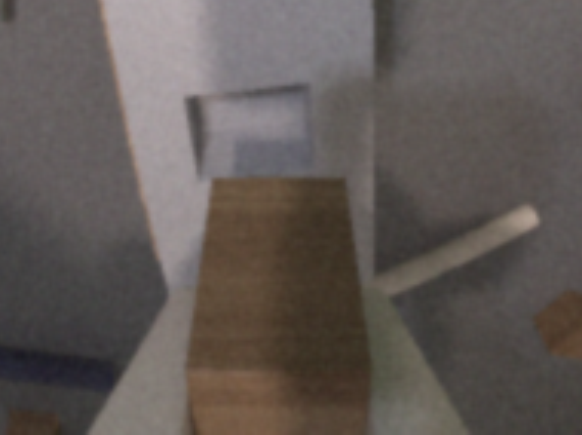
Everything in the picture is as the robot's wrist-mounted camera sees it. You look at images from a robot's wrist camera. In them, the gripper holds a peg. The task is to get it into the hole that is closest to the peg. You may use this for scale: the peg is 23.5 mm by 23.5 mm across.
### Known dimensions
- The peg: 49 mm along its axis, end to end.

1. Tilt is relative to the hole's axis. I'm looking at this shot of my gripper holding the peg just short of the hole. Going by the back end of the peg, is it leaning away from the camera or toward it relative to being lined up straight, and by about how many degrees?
Toward the camera, 12°
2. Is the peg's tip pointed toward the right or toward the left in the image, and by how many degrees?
Toward the right, 6°
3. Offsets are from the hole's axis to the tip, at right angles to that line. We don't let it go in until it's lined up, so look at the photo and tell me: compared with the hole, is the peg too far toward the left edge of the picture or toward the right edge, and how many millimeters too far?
Toward the right edge, 2.3 mm
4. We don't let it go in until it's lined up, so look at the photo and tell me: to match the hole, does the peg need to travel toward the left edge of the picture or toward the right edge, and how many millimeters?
Toward the left edge, 2.3 mm
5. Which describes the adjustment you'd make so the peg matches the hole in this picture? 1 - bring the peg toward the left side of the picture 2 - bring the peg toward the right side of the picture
1
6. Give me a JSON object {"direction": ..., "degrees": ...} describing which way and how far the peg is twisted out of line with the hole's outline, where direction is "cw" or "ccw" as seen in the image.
{"direction": "cw", "degrees": 4}
